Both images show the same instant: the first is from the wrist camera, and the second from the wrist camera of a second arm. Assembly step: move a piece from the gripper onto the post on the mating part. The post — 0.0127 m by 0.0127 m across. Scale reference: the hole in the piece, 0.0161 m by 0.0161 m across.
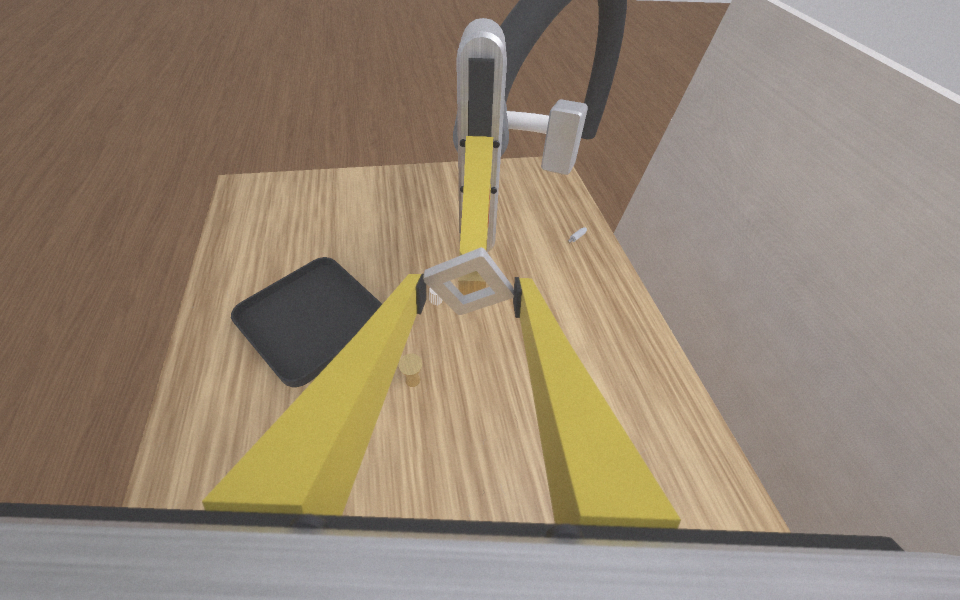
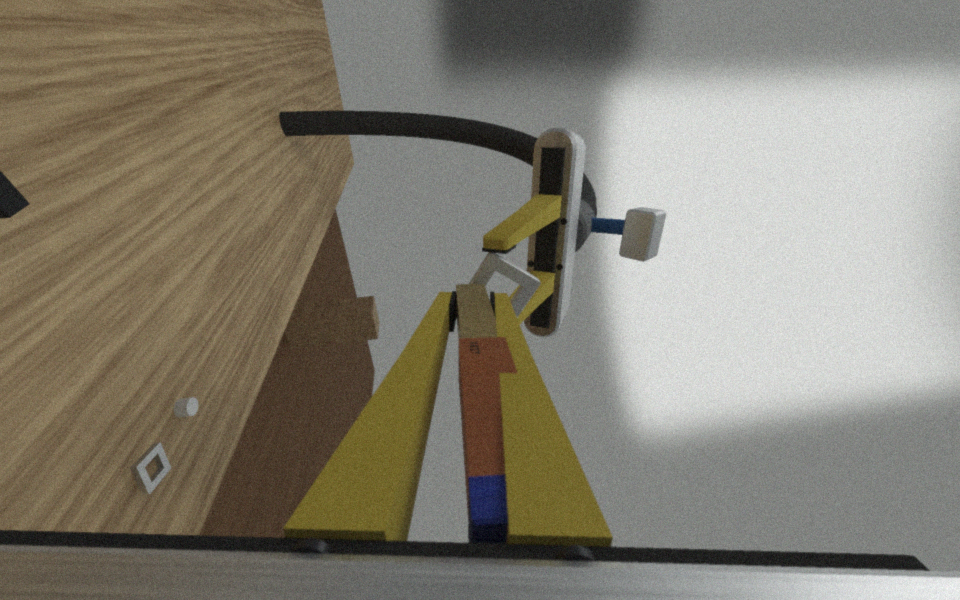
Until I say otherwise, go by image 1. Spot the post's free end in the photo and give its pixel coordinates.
(472, 290)
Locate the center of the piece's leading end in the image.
(470, 279)
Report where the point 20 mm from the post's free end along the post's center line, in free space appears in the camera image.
(470, 324)
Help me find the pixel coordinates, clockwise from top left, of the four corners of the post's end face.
(458, 280), (486, 281), (485, 299), (458, 298)
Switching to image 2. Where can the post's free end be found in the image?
(470, 297)
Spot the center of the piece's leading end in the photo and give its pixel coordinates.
(500, 293)
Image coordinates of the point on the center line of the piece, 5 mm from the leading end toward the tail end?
(498, 289)
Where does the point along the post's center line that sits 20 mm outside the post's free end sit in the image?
(467, 283)
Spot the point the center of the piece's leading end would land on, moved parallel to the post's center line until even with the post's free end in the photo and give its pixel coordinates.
(502, 298)
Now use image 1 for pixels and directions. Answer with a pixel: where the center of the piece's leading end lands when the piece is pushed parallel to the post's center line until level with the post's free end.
(470, 267)
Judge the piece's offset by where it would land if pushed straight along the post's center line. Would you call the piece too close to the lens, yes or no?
Yes
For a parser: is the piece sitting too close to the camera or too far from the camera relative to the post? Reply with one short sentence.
It is too close to the camera.
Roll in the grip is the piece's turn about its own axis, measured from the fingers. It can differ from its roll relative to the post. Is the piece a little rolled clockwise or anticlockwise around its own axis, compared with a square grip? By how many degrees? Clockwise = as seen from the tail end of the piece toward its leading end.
31 degrees anticlockwise
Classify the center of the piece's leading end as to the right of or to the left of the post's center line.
Left
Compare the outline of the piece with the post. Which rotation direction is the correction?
Clockwise
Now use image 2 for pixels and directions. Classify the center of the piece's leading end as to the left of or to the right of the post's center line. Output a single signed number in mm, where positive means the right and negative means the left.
14.0
